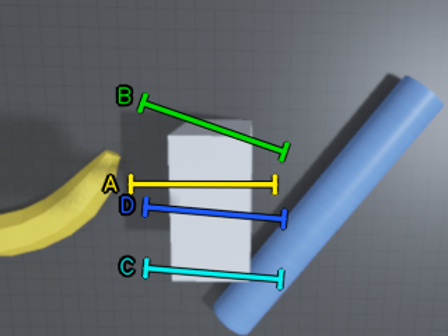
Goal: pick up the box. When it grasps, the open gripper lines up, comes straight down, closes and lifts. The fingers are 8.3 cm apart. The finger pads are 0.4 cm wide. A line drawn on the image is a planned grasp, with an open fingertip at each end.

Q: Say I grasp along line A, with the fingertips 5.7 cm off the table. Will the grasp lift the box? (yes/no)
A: yes
